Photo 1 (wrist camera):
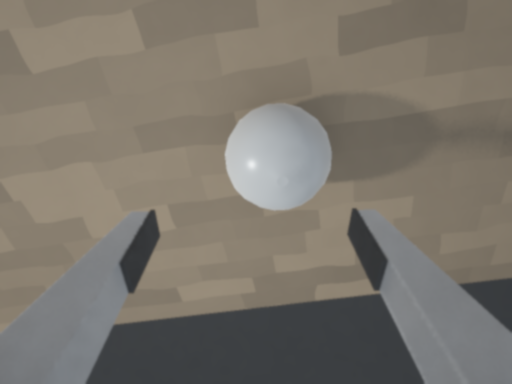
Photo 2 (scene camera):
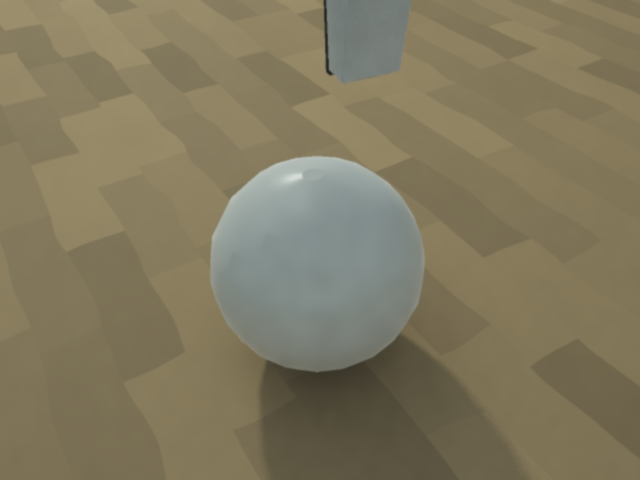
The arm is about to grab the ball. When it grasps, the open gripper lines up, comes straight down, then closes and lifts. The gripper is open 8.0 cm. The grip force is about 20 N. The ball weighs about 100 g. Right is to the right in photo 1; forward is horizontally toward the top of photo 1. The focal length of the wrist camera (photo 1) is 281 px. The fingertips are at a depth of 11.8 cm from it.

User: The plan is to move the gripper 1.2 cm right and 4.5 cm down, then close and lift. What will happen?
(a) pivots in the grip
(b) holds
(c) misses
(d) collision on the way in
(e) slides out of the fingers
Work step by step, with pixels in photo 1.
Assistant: Open fingertips: (202, 175) and (345, 174)
Their height above the table: 6.6 cm
Way in: clear.
The fingers overlap it by 0.3 cm from their tips.
They meet a corner or a slope.
That's too steep for friction to hold.
Answer: e
